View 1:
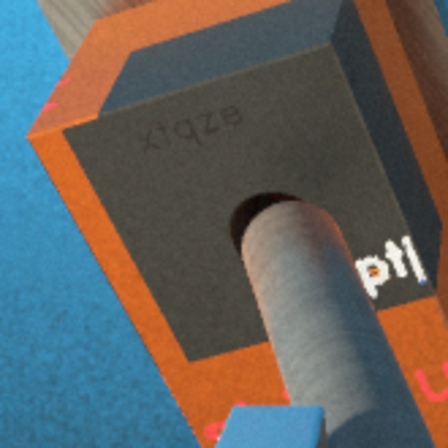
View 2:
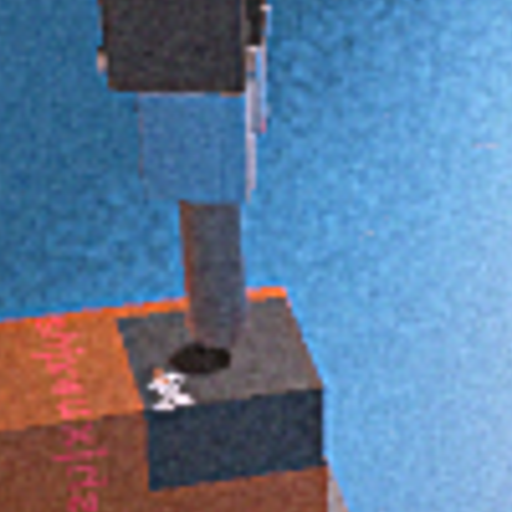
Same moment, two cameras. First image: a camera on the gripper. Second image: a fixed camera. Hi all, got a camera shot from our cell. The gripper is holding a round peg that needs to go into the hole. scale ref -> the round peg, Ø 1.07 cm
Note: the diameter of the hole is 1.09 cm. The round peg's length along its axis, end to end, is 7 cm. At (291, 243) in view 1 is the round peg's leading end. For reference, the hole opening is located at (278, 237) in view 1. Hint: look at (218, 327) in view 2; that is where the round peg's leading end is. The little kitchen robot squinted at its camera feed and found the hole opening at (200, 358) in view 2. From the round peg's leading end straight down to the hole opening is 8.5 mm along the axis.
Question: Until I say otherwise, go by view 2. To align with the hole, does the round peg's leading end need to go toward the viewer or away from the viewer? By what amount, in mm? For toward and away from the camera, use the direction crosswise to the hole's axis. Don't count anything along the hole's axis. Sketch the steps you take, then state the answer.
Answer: View 2: tip at (218, 327), hole at (200, 358)
View 1: tip at (291, 243), hole at (278, 237)
Let g be the gap along the axis, d the offset away from view 2's camera, and s the offset to the right in view 2
s ≈ 3.6 mm
In view 2 it looks 5.3 mm out along the axis: 0.84 g + 0.54 d = 5.3
In view 1 it looks 1.4 mm across the axis (right is positive): -0.89 d - 0.45 s = 1.4
Solving: g = 8.5 mm, d = -3.4 mm
So: Away, 3.4 mm
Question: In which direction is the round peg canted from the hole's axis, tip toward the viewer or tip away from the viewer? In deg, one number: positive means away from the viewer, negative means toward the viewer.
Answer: 17
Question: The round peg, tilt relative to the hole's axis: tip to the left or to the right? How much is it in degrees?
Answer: Right, 1 deg
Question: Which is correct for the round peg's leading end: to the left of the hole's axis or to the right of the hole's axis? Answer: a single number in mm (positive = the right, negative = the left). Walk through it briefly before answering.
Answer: Tip at (218, 327), hole at (200, 358)
Gap along the axis ≈ 8.5 mm
Pushed straight in, it lands at (220, 367)
Its miss has a component of 20.0 px to the right
Scale that way ≈ 5.62 px/mm
Offset = 20.0 / 5.62 = 3.6 mm
So: 3.6
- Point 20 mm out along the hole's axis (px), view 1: (252, 333)
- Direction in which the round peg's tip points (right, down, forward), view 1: [-0.30, -0.57, 0.76]
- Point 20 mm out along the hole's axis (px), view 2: (195, 261)
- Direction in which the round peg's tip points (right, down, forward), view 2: [0.01, 0.62, 0.79]
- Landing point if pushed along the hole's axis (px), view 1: (300, 205)
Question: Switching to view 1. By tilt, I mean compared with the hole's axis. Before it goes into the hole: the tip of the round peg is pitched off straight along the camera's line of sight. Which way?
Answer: Away from the lens
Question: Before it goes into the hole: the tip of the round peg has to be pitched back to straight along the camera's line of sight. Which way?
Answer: Toward the lens
